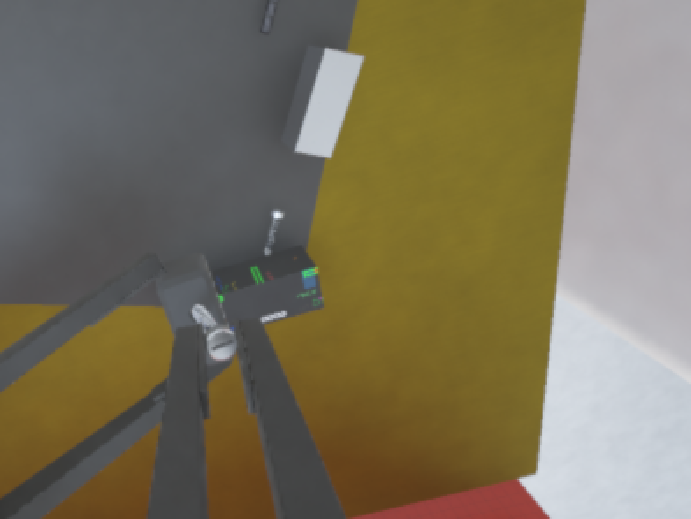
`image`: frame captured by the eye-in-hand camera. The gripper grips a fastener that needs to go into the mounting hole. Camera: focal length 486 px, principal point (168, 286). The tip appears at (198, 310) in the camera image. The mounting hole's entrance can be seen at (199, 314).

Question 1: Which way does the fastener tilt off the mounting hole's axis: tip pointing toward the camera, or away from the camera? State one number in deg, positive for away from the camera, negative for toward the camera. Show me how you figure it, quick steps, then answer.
Tip at (198, 310)
30 mm back along its center line: (217, 338)
If it were straight, that would be at (205, 349)
The difference has a component of 7.6 px toward the camera
At about 3.0 px/mm, that's 7.6 / 3.0 = 2.5 mm
Its back end leans asin(2.5 / 30) = 5° that way, so its tip points away from the camera
Answer: 5
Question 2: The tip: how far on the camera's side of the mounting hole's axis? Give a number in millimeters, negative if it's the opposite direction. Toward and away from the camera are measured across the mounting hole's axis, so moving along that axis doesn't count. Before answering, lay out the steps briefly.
Tip at (198, 310), mounting hole at (199, 314)
Gap along the axis ≈ 2.3 mm
Pushed straight in, it lands at (198, 308)
Its miss has a component of 6.1 px toward the camera
Scale that way ≈ 2.54 px/mm
Offset = 6.1 / 2.54 = 2.4 mm
Answer: 2.4
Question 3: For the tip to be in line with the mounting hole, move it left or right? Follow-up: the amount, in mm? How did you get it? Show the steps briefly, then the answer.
Tip at (198, 310), mounting hole at (199, 314)
Gap along the axis ≈ 2.3 mm
Pushed straight in, it lands at (198, 308)
Its miss has a component of 0.1 px left
Scale that way ≈ 2.76 px/mm
Offset = 0.1 / 2.76 = 0.0 mm
Answer: 0.0 mm
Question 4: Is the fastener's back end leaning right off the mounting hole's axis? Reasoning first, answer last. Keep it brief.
Tip at (198, 310)
30 mm back along its center line: (217, 338)
If it were straight, that would be at (205, 349)
The difference has a component of 14.4 px right
At about 3.35 px/mm, that's 14.4 / 3.35 = 4.3 mm
Its back end leans asin(4.3 / 30) = 8° that way, so its tip points left
Answer: Yes
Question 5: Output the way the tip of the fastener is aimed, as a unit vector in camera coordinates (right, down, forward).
[-0.13, -0.23, 0.96]
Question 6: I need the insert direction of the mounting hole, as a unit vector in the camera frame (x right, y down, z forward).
[-0.01, -0.34, 0.94]
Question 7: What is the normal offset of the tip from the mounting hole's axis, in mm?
2.4 mm
